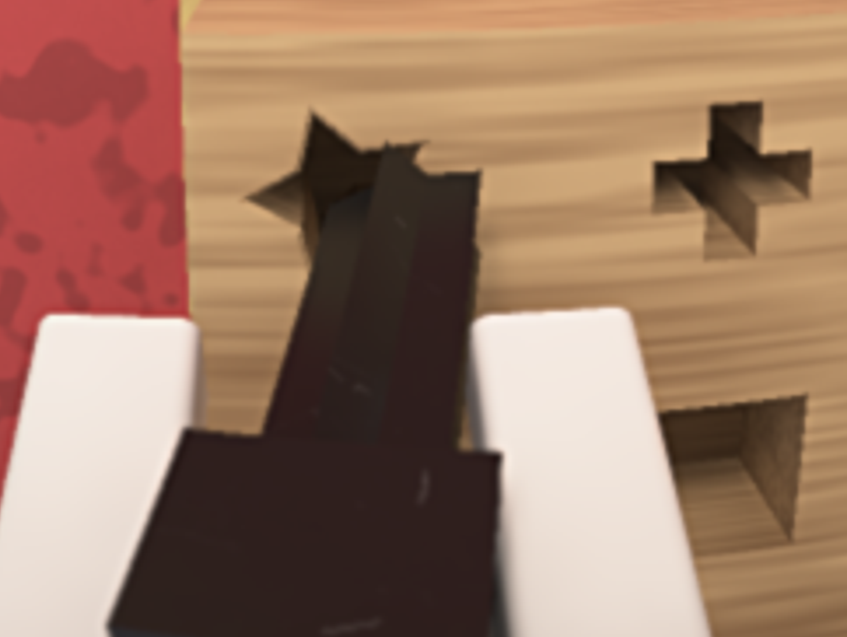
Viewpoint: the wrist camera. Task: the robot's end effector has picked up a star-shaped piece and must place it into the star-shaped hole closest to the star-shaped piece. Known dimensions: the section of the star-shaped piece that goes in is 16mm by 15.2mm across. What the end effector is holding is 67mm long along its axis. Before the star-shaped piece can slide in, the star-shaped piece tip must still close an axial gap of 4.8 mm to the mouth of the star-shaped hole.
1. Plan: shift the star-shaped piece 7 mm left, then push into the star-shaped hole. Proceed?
No. Swing the star-shaped piece's tail end 11° right and 13° toward the camera, pivoting on its leading end. Then make that move, and guide it straight in.
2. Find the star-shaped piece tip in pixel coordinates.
(413, 209)
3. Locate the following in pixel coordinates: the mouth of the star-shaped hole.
(343, 201)
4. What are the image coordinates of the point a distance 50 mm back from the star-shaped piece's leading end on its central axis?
(338, 579)
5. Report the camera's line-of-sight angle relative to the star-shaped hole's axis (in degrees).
18°
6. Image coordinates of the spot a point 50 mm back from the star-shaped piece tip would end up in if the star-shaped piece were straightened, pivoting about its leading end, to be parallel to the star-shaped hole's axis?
(460, 443)
